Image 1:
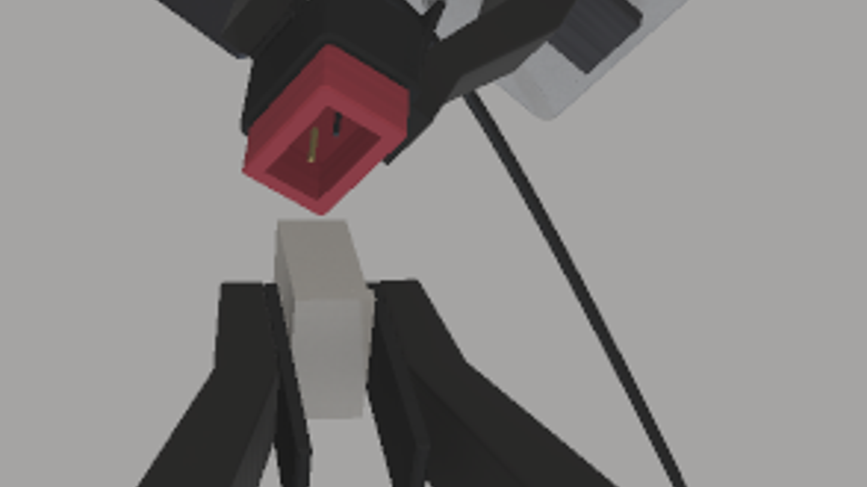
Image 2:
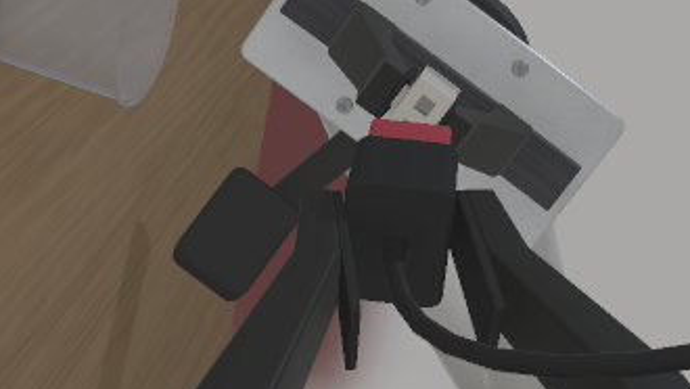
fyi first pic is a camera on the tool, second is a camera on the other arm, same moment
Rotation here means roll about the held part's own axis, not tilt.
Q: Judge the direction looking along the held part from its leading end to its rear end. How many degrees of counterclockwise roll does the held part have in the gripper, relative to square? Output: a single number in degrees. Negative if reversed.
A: 0

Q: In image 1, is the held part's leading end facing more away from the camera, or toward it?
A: Away
